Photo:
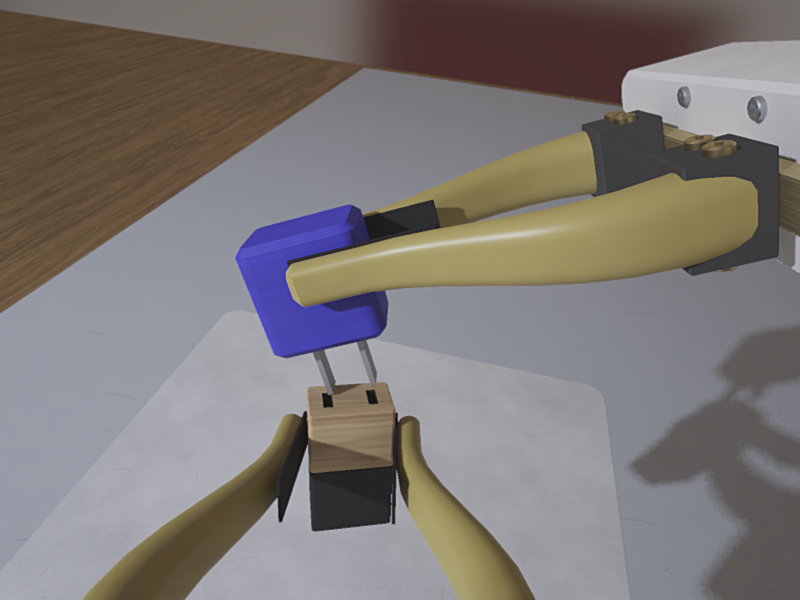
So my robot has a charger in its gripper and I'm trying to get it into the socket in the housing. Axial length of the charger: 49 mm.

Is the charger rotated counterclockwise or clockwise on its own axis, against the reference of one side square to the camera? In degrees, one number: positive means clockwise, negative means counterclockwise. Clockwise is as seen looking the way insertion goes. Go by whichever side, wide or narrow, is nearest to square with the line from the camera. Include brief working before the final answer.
Across its leading end, its midline runs from (330, 390) to (377, 379)
Square to the camera, that would run from (330, 393) to (376, 376)
So it's rolled about 15° clockwise
=> +15
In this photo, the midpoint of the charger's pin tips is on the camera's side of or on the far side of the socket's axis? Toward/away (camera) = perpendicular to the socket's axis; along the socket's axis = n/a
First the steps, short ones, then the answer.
Leading end at (353, 384), socket at (349, 398)
Gap along the axis ≈ 2.2 mm
Pushed straight in, it lands at (353, 391)
Its miss has a component of 7.1 px away from the camera
Scale that way ≈ 1.9 px/mm
Offset = 7.1 / 1.9 = 3.7 mm
=> Far side
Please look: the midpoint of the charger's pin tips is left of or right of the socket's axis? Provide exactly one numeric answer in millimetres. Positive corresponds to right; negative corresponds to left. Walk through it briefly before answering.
Leading end at (353, 384), socket at (349, 398)
Gap along the axis ≈ 2.2 mm
Pushed straight in, it lands at (353, 391)
Its miss has a component of 3.4 px right
Scale that way ≈ 3.48 px/mm
Offset = 3.4 / 3.48 = 1.0 mm
=> +1.0
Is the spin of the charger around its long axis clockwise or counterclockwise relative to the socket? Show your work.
Across its leading end, its midline runs from (330, 390) to (377, 379)
Matched to the socket, that would run from (330, 392) to (376, 377)
So it's rolled about 12° clockwise
=> Clockwise
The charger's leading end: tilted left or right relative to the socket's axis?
Right
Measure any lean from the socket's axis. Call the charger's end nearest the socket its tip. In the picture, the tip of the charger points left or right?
right
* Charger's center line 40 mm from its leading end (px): (309, 258)
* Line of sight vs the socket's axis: 57 deg
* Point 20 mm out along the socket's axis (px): (350, 335)
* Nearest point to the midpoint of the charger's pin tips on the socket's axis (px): (349, 391)
